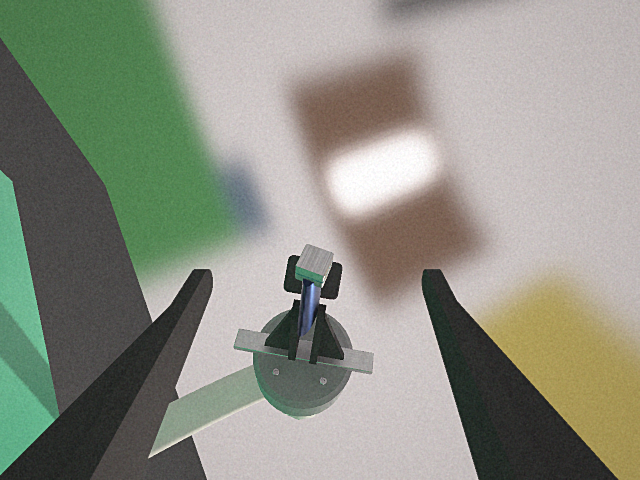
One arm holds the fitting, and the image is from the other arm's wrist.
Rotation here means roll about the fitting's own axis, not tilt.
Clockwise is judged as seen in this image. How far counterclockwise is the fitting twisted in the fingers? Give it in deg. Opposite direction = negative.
-11
